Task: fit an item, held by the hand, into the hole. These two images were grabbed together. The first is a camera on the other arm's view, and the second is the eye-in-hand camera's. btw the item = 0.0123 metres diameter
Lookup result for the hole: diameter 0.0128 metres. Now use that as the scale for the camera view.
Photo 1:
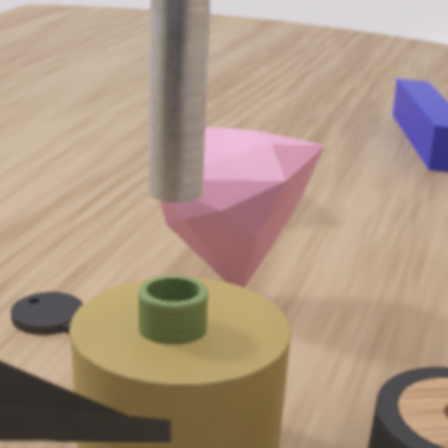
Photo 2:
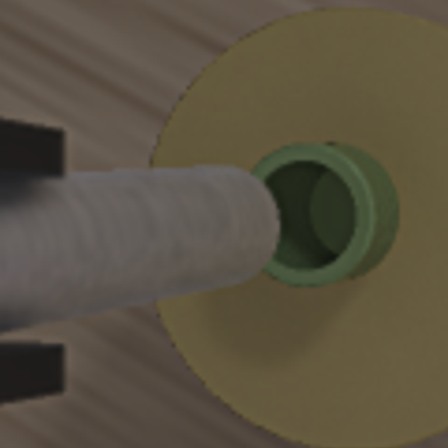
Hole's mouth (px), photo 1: (173, 289)
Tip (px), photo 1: (175, 192)
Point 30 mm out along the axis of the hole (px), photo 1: (175, 169)
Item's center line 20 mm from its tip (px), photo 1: (177, 107)
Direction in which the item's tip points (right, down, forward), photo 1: [-0.04, 0.80, 0.60]
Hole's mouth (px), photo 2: (304, 215)
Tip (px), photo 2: (223, 225)
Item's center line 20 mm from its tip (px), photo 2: (143, 235)
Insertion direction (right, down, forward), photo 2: [0.42, -0.06, 0.90]
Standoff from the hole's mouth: 24.5 mm
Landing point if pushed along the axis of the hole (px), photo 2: (303, 216)
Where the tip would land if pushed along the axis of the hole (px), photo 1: (173, 289)
